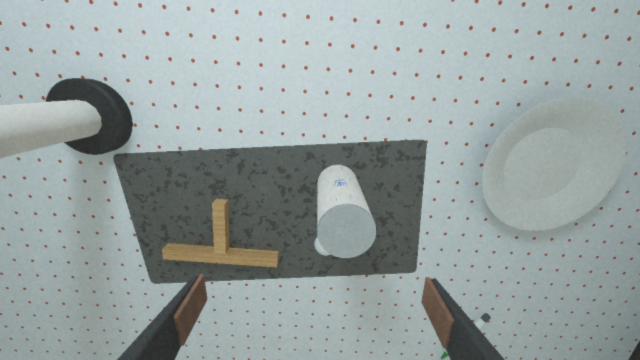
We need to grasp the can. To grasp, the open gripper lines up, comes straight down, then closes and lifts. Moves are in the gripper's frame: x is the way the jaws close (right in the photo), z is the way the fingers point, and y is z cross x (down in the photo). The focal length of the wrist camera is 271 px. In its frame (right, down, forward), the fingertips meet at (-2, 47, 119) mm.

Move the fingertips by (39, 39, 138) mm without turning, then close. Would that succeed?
Yes.

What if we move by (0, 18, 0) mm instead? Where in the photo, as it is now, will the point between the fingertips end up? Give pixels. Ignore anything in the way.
(314, 319)

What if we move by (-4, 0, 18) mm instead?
(307, 262)
